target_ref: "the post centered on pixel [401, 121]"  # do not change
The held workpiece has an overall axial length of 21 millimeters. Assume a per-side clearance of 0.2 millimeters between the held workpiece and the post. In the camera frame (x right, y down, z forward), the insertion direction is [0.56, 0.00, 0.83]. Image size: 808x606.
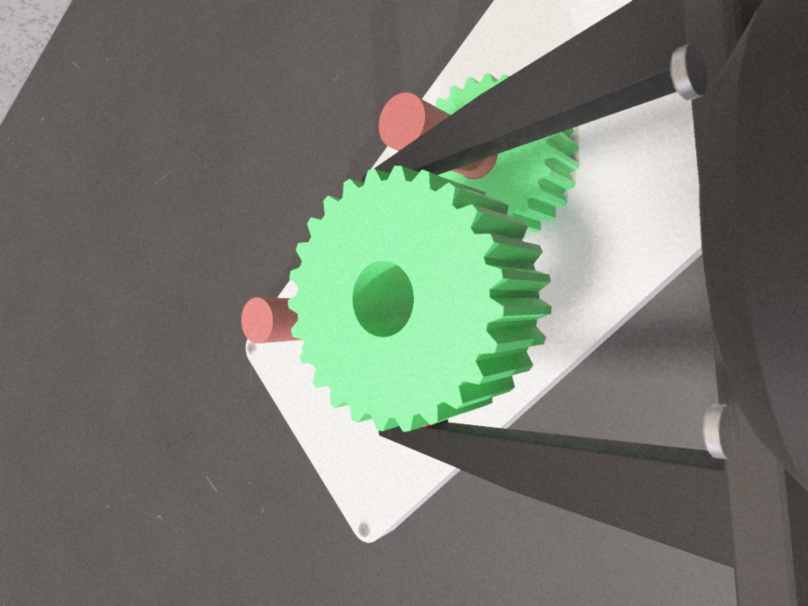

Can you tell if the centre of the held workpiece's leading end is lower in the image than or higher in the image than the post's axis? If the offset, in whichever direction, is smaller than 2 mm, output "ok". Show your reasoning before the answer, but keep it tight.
Leading end at (442, 299), post at (401, 121)
Gap along the axis ≈ 7.9 mm
Pushed straight on, it lands at (461, 299)
Its miss has a component of 157.6 px down in the image
Scale that way ≈ 4.47 px/mm
Offset = 157.6 / 4.47 = 35.3 mm
Answer: Lower
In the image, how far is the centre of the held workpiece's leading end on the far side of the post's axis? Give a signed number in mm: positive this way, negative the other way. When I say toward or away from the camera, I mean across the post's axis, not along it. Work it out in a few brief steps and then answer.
Leading end at (442, 299), post at (401, 121)
Gap along the axis ≈ 7.9 mm
Pushed straight on, it lands at (461, 299)
Its miss has a component of 102.3 px towards the camera
Scale that way ≈ 3.69 px/mm
Offset = 102.3 / 3.69 = 27.7 mm
Answer: -27.7
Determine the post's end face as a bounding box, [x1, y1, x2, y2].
[379, 92, 424, 149]
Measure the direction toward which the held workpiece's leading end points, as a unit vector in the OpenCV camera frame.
[0.56, 0.00, 0.83]
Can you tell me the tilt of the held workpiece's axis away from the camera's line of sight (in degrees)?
31 degrees
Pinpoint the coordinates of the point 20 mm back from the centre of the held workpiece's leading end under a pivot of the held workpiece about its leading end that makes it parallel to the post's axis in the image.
(386, 299)
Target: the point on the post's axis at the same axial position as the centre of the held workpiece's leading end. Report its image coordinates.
(381, 112)
